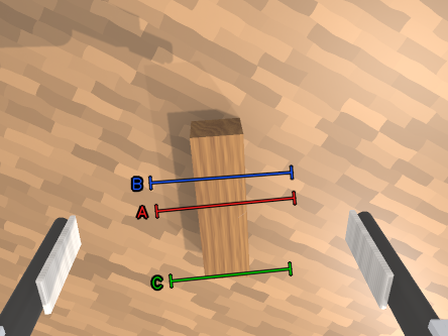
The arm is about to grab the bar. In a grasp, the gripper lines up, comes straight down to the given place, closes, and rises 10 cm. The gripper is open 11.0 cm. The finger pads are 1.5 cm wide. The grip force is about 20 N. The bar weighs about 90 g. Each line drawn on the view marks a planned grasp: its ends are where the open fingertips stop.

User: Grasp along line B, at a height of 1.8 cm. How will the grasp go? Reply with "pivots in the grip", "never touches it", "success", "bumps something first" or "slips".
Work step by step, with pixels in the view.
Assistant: Open fingertips: (150, 182) and (291, 172)
Way in: clear.
The fingers overlap it by 1.1 cm from their tips.
Width at the pads: 3.7 cm
Once gripped, the pads press on it head-on.
Weight: about 90 g
Center of mass: (221, 202), 2.6 cm horizontally from the middle of where it's gripped
The pads can hold that.
Answer: success
